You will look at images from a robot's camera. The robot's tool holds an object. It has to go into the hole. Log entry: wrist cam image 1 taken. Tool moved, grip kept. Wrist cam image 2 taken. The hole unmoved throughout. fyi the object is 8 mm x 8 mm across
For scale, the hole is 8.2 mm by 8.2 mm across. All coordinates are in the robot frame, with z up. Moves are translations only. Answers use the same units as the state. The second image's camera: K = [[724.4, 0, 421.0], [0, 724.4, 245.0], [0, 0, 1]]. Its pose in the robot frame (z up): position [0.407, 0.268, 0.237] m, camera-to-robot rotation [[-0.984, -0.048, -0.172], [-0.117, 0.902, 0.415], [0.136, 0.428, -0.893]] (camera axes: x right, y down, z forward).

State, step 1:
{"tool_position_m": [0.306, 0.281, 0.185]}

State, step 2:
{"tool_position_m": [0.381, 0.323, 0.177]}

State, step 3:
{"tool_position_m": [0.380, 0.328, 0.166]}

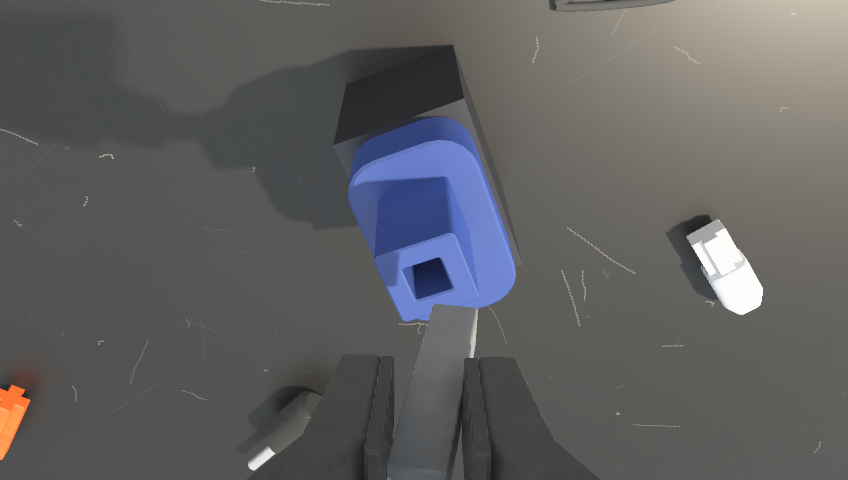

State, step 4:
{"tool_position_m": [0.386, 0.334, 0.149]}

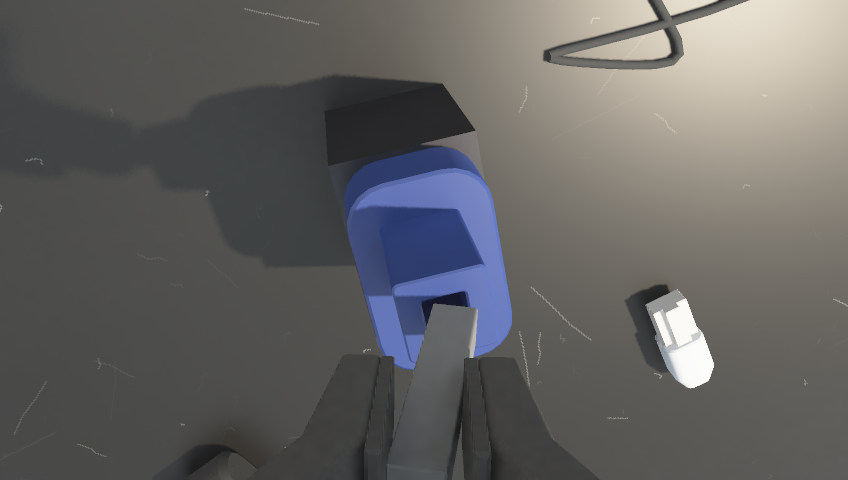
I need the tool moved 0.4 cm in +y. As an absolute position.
[0.386, 0.338, 0.149]
